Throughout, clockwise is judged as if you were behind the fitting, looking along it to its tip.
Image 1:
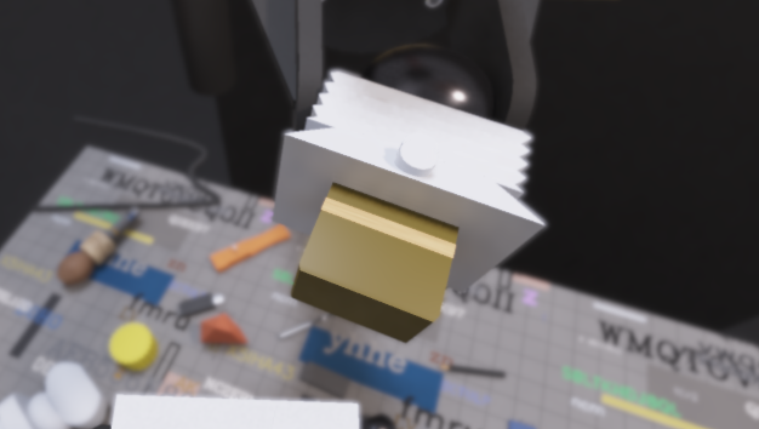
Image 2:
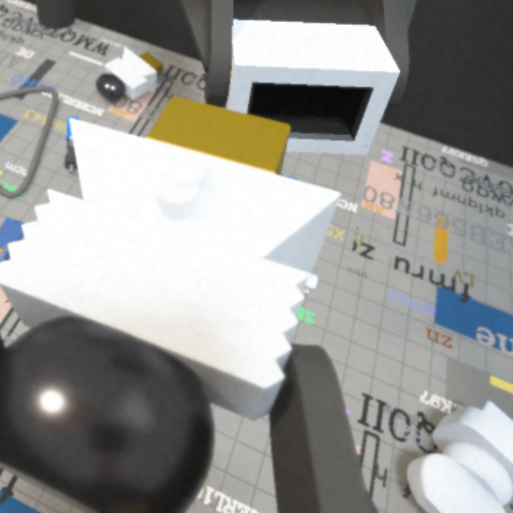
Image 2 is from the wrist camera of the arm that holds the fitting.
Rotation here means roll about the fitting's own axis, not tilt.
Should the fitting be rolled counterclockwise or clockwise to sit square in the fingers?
Clockwise

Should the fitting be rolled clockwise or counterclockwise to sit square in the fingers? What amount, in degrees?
Clockwise, 3.5°

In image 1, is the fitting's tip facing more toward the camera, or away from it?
Toward

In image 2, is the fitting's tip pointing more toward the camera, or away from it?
Away
